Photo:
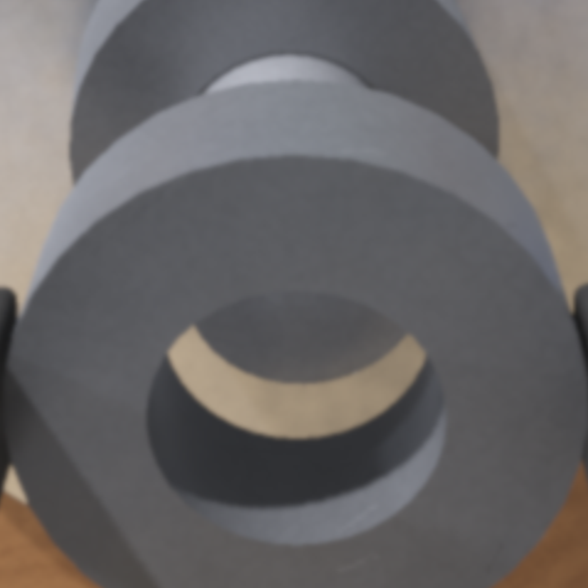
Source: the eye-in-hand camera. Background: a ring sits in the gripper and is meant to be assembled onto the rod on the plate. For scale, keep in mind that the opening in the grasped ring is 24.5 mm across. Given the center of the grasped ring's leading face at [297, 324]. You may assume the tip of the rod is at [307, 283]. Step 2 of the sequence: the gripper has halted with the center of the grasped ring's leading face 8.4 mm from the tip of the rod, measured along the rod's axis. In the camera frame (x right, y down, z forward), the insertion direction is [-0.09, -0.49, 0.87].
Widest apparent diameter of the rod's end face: 245 px
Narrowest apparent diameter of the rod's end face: 207 px
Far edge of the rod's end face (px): [321, 382]
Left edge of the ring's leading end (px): [39, 353]
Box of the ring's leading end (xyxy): [34, 80, 559, 536]
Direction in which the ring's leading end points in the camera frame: [-0.01, -0.43, 0.90]
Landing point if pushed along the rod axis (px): [290, 276]
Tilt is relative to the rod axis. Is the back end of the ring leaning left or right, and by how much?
Left, 4°
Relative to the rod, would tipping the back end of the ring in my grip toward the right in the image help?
Yes
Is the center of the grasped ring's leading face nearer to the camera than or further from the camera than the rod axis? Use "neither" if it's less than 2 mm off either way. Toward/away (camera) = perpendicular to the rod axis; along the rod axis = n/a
neither
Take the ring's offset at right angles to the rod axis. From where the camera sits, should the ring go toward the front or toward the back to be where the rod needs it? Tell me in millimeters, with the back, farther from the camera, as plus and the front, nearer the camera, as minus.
+1.1 mm
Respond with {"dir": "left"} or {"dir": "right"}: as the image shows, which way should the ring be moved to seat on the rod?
{"dir": "right"}
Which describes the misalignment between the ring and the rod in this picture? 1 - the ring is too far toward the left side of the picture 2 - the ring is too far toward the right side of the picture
1
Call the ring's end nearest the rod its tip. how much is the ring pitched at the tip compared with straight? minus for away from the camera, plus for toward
-4°
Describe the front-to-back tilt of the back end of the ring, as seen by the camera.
Leaning toward the camera
